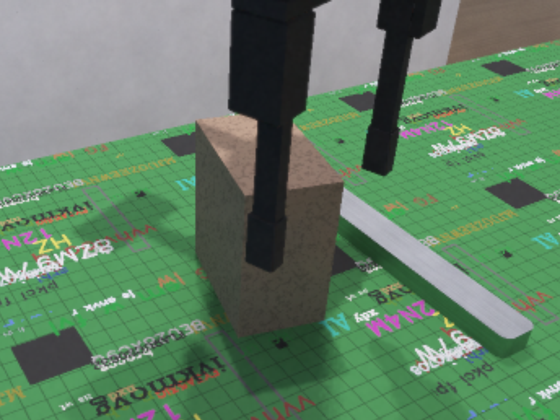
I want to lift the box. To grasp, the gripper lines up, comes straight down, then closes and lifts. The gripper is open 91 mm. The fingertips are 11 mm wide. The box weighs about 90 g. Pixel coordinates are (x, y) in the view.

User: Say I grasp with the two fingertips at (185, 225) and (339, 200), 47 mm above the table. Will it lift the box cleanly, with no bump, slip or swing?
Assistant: Yes.
